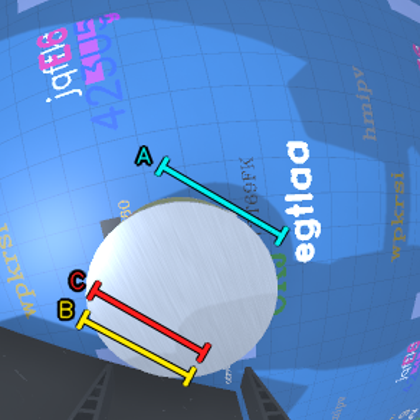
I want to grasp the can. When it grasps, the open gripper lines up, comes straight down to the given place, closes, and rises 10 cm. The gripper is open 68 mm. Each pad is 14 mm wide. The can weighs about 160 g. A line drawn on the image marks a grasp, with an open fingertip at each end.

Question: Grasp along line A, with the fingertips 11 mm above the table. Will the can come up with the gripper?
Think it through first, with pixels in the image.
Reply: Open fingertips: [162, 166] and [281, 236]
Way in: clear.
The fingers overlap it by 24 mm from their tips.
They only catch its edge, so the first finger pushes it aside.
Answer: No
